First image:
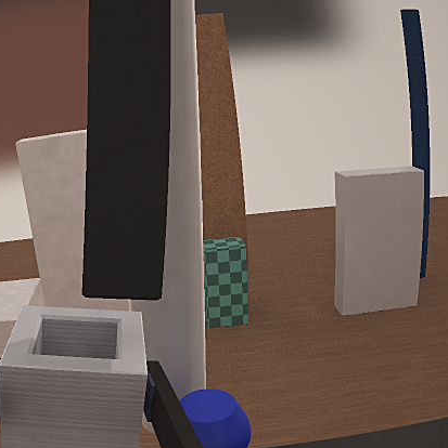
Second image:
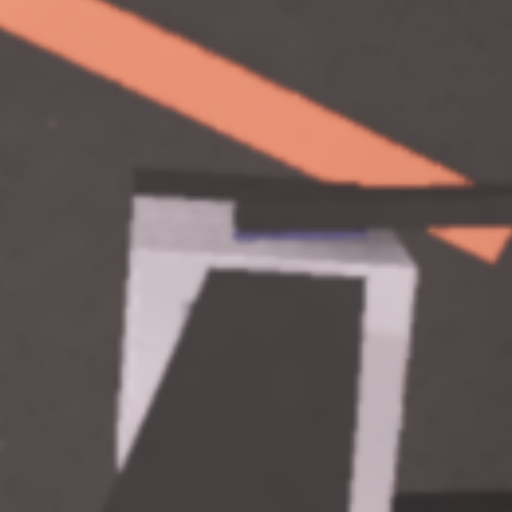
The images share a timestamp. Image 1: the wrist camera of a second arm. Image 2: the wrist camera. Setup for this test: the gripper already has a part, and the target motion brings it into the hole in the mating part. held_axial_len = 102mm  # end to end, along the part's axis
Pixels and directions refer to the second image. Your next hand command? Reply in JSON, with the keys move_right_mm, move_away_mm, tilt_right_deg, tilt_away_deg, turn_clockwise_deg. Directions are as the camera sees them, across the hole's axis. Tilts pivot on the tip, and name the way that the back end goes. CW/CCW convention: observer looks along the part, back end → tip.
{"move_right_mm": -3.6, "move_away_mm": 9.1, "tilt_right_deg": 8, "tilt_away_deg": 3, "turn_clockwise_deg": 2}
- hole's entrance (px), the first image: (77, 335)
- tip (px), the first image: (119, 290)
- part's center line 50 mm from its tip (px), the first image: (126, 79)
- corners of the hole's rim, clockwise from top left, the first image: (42, 315), (118, 320), (118, 357), (31, 352)
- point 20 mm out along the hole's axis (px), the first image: (80, 259)
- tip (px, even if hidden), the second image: (284, 346)
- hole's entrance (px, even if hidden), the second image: (266, 394)
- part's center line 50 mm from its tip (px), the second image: (249, 496)
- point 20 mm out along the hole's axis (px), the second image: (280, 448)
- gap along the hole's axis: 12.7 mm
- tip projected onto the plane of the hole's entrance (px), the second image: (274, 317)
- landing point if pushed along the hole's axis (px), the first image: (116, 337)
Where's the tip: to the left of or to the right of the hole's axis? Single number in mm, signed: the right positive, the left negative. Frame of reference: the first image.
9.7
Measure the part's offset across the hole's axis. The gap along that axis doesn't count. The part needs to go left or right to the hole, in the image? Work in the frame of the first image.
Left
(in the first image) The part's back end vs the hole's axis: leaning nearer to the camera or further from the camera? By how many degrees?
further, 9°
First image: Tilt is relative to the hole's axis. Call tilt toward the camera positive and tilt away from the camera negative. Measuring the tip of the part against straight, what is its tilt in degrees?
+9°
